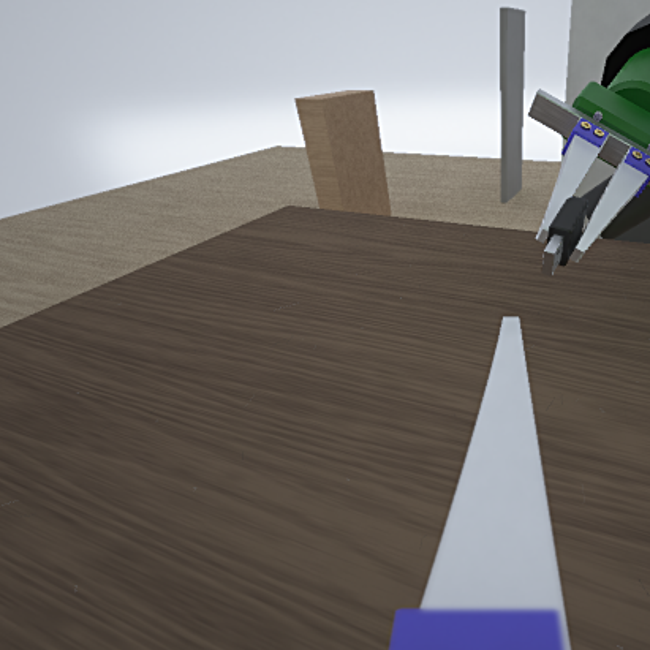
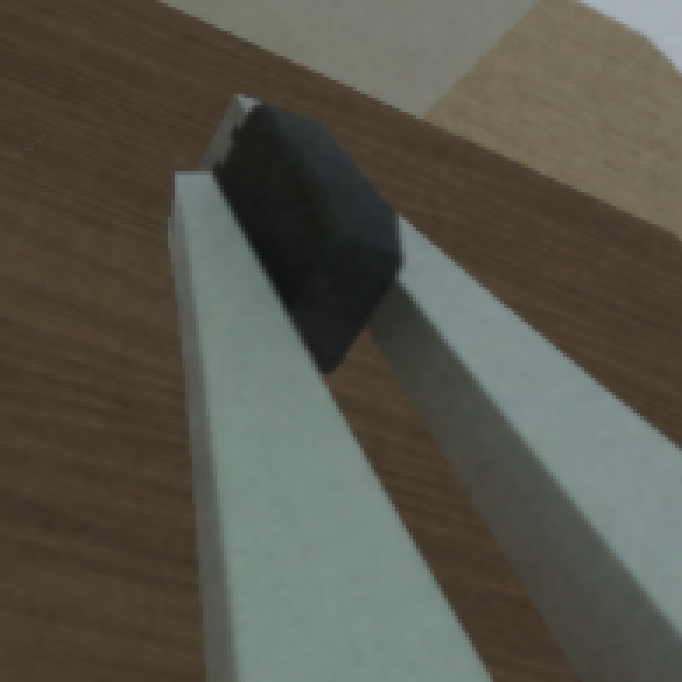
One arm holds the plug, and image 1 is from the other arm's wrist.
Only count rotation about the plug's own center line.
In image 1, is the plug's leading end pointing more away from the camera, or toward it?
toward

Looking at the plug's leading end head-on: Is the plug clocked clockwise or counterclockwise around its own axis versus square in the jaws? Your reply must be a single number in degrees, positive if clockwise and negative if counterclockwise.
-18.7

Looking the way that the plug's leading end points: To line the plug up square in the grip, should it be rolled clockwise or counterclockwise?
counterclockwise

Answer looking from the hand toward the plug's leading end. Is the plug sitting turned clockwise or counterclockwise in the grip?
clockwise

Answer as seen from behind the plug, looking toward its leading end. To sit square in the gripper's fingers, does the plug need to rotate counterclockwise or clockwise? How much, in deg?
18.7 degrees counterclockwise
